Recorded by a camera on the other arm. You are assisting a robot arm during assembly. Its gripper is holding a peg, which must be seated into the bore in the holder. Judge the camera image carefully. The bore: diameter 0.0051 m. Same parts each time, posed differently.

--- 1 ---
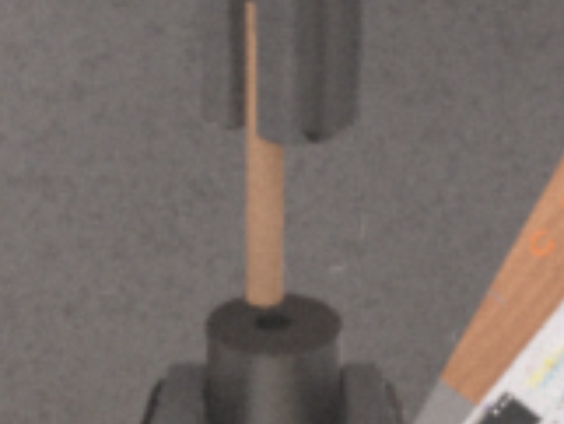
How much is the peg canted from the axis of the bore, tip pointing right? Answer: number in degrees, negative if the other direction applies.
-1
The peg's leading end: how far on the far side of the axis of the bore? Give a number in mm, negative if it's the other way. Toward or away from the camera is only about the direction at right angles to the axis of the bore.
-0.5
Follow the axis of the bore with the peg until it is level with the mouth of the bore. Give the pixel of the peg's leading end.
x=263, y=323

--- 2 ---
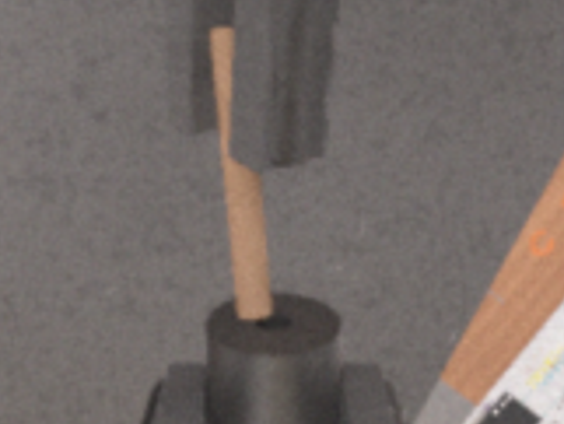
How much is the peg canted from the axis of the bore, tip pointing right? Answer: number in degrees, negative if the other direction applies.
4
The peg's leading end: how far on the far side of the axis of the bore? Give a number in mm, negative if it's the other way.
1.6
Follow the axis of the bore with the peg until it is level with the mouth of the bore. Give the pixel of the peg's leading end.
x=254, y=316

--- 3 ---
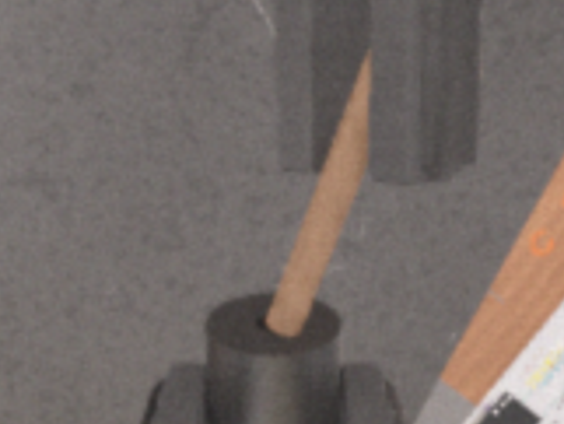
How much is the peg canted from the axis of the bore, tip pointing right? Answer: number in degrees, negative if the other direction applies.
-18
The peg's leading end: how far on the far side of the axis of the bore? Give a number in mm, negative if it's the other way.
-2.6
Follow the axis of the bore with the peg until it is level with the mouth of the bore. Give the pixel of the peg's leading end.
x=283, y=331

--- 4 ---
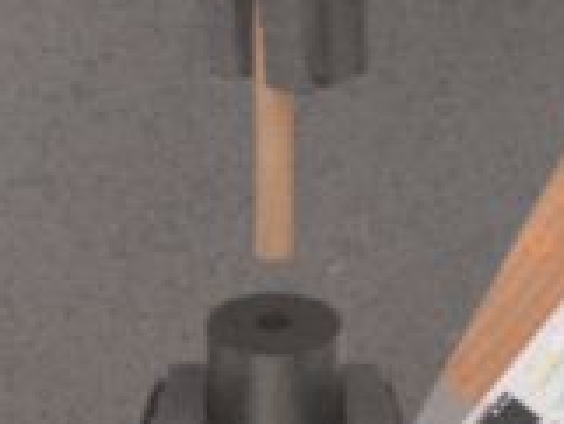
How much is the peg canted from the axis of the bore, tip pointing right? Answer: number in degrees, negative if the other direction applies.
0
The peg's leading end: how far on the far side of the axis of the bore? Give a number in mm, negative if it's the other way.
0.1
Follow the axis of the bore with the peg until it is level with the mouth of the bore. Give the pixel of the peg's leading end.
x=274, y=321

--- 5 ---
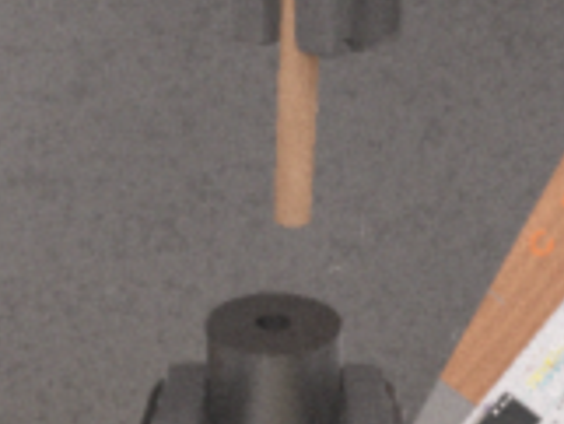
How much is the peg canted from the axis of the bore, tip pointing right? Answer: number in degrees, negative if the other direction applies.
-2
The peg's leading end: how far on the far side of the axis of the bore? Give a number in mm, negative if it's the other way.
2.1
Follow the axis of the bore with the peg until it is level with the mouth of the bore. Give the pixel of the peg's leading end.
x=291, y=315

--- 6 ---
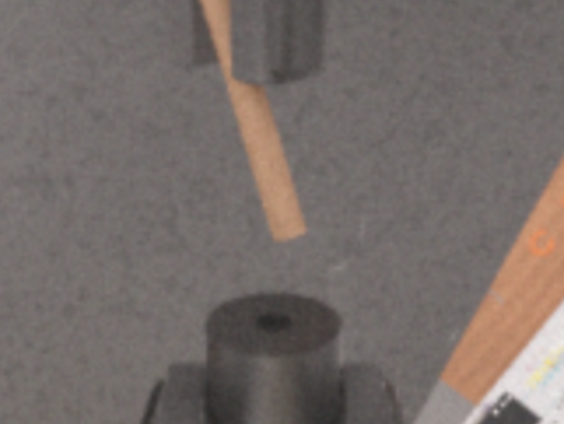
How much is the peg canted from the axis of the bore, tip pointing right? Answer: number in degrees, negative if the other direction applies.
17
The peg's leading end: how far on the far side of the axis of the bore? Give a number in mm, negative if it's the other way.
7.7
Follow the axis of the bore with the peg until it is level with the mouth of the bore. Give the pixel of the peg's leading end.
x=289, y=297
